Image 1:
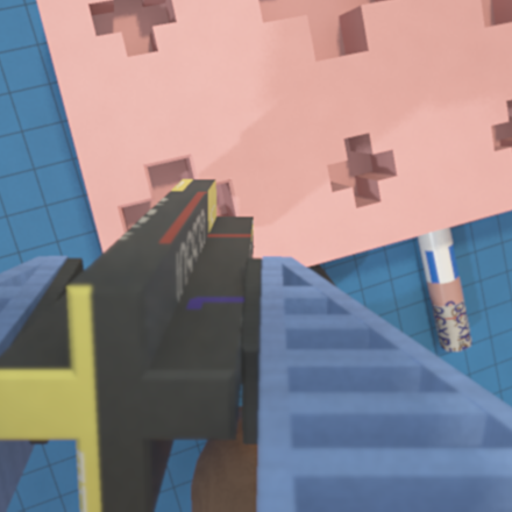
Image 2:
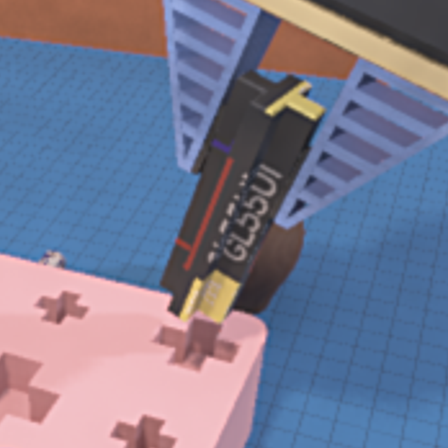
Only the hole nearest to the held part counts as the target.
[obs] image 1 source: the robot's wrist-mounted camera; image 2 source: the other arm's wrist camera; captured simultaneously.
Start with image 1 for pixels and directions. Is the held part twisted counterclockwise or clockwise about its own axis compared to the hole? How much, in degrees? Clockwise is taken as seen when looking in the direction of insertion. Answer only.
11.7° clockwise

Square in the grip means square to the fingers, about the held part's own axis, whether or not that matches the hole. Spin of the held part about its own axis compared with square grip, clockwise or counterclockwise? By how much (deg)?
0.0°

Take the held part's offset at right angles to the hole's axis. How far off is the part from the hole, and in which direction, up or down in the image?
1.2 mm down

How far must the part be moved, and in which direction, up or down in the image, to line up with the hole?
1.2 mm up

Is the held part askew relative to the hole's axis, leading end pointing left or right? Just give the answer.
right

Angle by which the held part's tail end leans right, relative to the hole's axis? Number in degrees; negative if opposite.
-14.1

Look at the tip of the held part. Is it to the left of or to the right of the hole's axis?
right

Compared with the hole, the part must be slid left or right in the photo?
Left

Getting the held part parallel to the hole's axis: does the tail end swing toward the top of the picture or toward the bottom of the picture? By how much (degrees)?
1.9° up
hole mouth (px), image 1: [181, 215]
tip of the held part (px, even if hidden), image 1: [200, 231]
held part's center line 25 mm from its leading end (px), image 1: [184, 264]
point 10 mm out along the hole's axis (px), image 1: [185, 222]
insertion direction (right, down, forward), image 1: [-0.24, -0.13, 0.96]
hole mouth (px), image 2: [195, 341]
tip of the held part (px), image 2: [193, 300]
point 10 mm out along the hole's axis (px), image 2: [198, 316]
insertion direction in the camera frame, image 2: [0.04, 0.77, 0.64]
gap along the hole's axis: 14.1 mm
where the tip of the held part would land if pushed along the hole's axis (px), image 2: [190, 336]
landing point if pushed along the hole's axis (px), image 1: [192, 220]

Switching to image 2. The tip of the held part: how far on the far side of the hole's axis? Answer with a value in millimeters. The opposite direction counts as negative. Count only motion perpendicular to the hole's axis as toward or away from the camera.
+2.3

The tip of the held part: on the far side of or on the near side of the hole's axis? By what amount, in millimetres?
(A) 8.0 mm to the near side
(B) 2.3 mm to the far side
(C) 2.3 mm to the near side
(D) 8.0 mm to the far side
B
